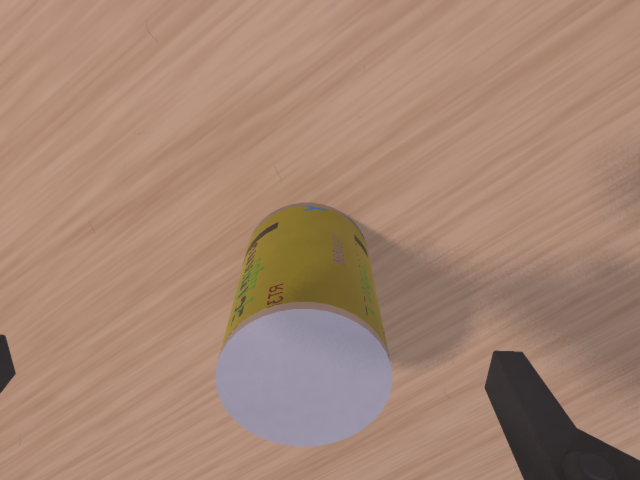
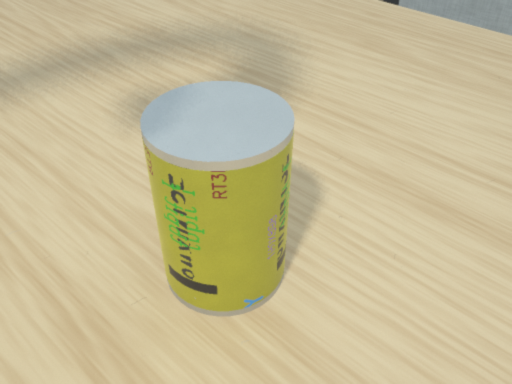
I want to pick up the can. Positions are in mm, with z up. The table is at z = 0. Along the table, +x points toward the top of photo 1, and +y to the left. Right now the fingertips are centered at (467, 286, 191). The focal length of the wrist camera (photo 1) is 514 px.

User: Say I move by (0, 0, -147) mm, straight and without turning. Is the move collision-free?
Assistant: Yes.

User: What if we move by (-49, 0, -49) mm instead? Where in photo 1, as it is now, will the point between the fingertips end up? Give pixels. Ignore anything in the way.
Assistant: (277, 382)

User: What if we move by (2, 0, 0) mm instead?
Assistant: (252, 355)

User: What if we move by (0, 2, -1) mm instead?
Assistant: (242, 361)

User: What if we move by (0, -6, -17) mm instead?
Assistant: (286, 317)

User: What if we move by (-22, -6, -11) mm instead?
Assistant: (288, 404)

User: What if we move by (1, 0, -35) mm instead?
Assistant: (266, 275)

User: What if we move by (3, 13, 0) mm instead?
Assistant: (187, 350)

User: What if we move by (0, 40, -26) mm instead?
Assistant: (107, 297)
